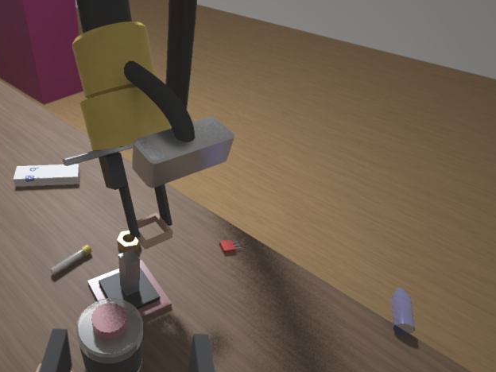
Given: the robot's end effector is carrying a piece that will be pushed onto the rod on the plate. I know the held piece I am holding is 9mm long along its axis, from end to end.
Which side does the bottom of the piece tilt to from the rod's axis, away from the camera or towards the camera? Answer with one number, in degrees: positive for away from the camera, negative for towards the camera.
+1

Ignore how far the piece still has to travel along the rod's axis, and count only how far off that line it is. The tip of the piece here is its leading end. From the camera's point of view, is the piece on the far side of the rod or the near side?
The far side
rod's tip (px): [129, 257]
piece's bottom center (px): [151, 233]
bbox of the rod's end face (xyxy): [118, 249, 139, 265]
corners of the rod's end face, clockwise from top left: [118, 254], [132, 249], [139, 259], [125, 265]
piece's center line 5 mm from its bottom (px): [150, 230]
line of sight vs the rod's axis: 41°
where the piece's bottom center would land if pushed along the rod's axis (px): [150, 239]
